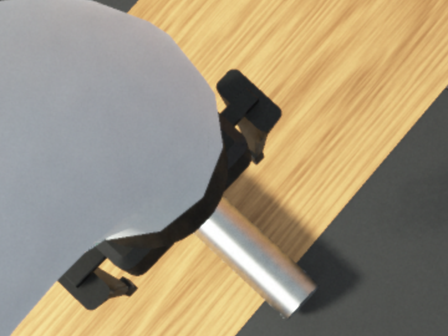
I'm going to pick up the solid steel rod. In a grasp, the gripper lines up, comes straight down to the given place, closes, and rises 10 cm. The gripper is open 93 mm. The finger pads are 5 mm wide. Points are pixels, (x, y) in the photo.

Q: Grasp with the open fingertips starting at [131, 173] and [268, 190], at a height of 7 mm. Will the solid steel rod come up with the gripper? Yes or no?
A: No
